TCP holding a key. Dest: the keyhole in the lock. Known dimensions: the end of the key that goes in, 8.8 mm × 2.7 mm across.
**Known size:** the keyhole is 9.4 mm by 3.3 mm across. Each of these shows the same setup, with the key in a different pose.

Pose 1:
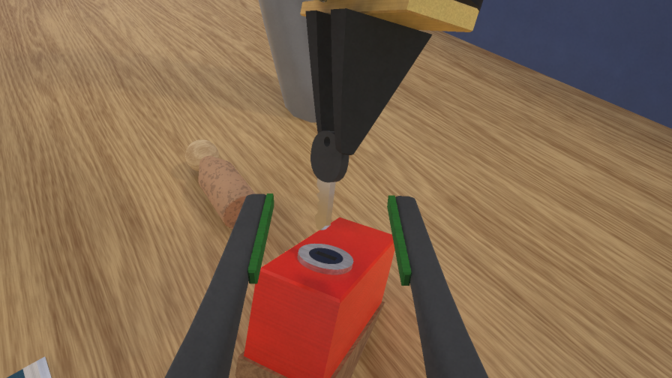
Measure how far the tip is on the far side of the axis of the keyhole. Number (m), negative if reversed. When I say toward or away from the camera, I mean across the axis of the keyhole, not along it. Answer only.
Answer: -0.001
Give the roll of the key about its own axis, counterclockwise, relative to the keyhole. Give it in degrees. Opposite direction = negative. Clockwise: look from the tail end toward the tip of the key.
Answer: -29
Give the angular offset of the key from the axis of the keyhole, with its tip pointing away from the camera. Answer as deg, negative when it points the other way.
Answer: -2
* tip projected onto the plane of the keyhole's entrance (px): (315, 254)
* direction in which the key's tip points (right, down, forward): [-0.12, 0.96, 0.25]
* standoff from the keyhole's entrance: 0.012 m

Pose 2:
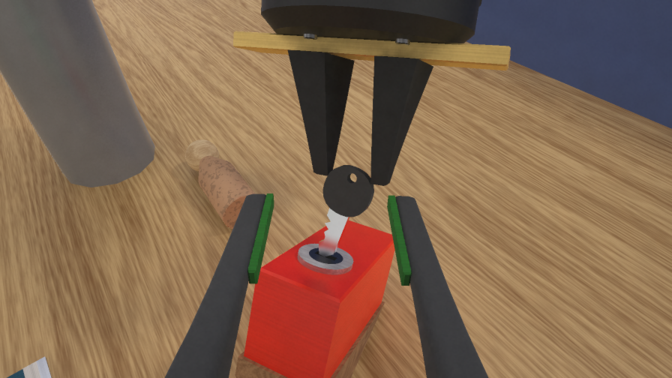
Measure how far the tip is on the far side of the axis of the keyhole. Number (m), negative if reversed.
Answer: 0.000
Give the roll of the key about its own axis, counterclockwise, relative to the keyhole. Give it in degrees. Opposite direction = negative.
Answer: 1
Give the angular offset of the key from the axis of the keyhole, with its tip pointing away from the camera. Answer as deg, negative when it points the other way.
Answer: 3
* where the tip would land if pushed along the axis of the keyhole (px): (322, 255)
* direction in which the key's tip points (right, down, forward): [-0.34, 0.88, 0.33]
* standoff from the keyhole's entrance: 0.000 m
